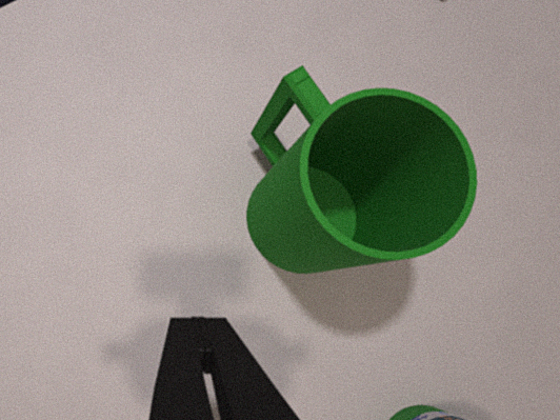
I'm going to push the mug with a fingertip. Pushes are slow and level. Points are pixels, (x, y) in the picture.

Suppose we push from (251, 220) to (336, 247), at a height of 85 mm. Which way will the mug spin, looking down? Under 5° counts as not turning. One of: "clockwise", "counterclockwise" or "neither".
counterclockwise
